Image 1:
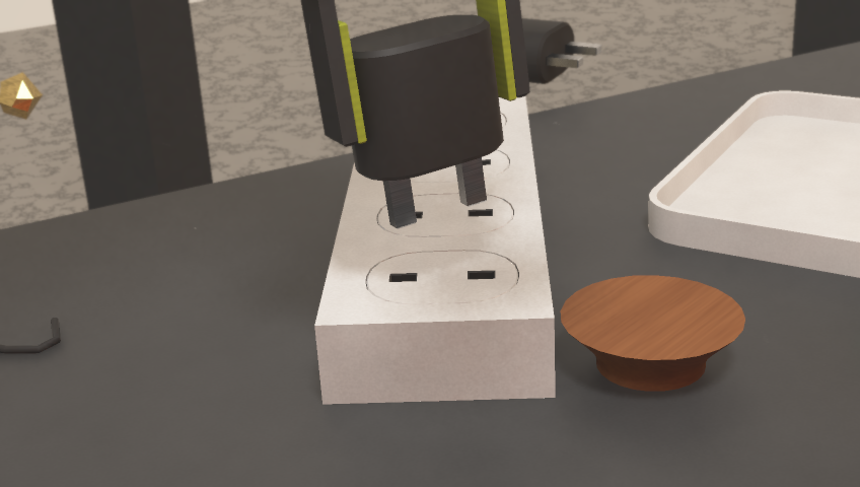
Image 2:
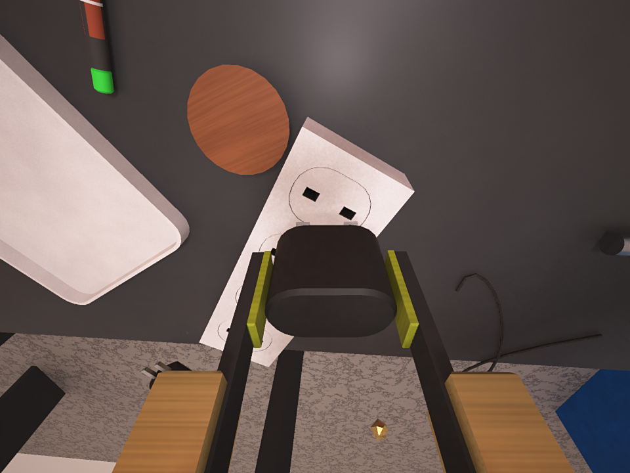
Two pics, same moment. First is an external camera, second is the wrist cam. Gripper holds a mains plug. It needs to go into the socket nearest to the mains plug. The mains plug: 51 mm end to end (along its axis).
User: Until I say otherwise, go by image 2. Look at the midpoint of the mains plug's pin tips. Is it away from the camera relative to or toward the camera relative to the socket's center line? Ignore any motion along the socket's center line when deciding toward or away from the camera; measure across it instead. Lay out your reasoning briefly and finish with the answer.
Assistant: Image 2: leading end at (326, 224), socket at (329, 204)
Image 1: leading end at (439, 213), socket at (442, 276)
Let g be the gap along the axis, d the offset away from image 2's camera, and s the offset to the right in image 2
s ≈ -0.8 mm
In image 2 it looks 9.6 mm out along the axis: 0.45 g + 0.89 d + 0.01 s = 9.6
In image 1 it looks 17.2 mm out along the axis: 0.9 g + 0.4 d - 0.18 s = 17.2
Solving: g = 18.3 mm, d = 1.6 mm
Final answer: away
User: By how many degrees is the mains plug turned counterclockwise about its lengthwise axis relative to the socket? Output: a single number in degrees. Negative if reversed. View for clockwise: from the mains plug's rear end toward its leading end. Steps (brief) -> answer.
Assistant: Across its leading end, its midline runs from (296, 224) to (356, 224)
Matched to the socket, that would run from (299, 212) to (352, 236)
So it's rolled about 29° counterclockwise
Final answer: 29
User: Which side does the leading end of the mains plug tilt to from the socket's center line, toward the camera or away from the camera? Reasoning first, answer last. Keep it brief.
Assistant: Leading end at (326, 224)
50 mm back along its center line: (330, 315)
If it were straight, that would be at (320, 307)
The difference has a component of 7.2 px away from the camera
At about 2.12 px/mm, that's 7.2 / 2.12 = 3.4 mm
Its rear end leans asin(3.4 / 50) = 4° that way, so its leading end points toward the camera
Final answer: toward
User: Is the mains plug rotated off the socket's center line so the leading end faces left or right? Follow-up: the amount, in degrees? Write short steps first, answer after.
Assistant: Leading end at (326, 224)
50 mm back along its center line: (330, 315)
If it were straight, that would be at (320, 307)
The difference has a component of 10.3 px right
At about 3.17 px/mm, that's 10.3 / 3.17 = 3.2 mm
Its rear end leans asin(3.2 / 50) = 4° that way, so its leading end points left
Final answer: left, 4 deg
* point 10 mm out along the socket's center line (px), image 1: (440, 243)
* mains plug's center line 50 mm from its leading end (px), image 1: (413, 36)
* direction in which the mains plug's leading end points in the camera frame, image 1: [0.14, 0.92, 0.37]
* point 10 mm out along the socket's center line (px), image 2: (329, 213)
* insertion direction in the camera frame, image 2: [0.07, -0.56, 0.83]
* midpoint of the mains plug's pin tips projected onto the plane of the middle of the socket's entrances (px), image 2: (328, 206)
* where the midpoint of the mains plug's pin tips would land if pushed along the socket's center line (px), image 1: (442, 273)
